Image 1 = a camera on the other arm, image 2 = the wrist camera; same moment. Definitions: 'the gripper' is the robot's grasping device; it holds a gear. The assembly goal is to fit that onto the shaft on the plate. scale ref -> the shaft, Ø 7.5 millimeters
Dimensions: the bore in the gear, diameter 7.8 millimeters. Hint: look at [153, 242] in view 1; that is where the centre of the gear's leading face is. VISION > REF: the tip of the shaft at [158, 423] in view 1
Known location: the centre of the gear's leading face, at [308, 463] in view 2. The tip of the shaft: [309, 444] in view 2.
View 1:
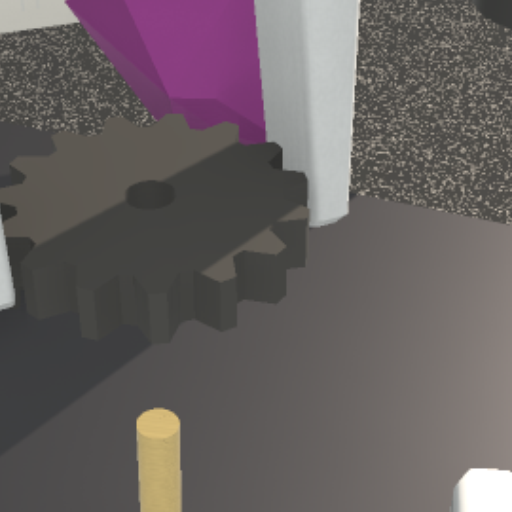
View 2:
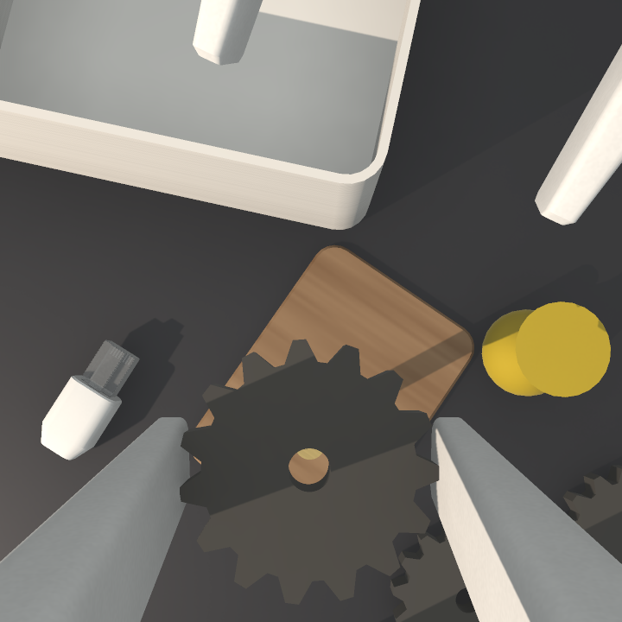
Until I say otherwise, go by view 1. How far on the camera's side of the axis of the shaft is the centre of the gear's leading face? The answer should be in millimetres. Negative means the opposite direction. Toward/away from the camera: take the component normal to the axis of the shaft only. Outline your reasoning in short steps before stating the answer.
Leading end at [153, 242], shaft at [158, 423]
Gap along the axis ≈ 38.2 mm
Pushed straight on, it lands at [159, 423]
Its miss has a component of 0.3 px away from the camera
Scale that way ≈ 4.08 px/mm
Offset = 0.3 / 4.08 = 0.1 mm
=> -0.1
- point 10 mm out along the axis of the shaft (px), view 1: [156, 380]
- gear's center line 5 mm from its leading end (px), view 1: [151, 215]
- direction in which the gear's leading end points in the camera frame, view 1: [0.01, 0.79, 0.61]
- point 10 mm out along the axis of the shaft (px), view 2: [309, 448]
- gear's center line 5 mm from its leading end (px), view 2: [309, 467]
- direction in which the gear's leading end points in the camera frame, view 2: [-0.02, 0.08, 1.00]
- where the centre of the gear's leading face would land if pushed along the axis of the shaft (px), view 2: [309, 444]

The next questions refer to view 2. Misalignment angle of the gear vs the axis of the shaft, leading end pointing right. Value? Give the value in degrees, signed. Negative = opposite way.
-1
